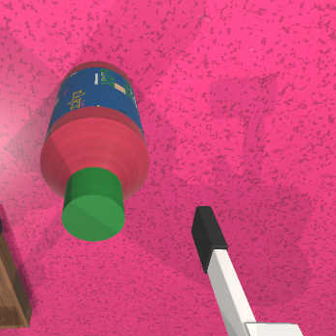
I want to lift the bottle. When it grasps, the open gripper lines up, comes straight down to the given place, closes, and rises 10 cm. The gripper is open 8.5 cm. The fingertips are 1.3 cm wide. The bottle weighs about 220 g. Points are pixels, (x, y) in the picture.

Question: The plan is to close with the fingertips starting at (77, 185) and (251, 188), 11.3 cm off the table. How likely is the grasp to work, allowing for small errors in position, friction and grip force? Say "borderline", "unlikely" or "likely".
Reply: unlikely
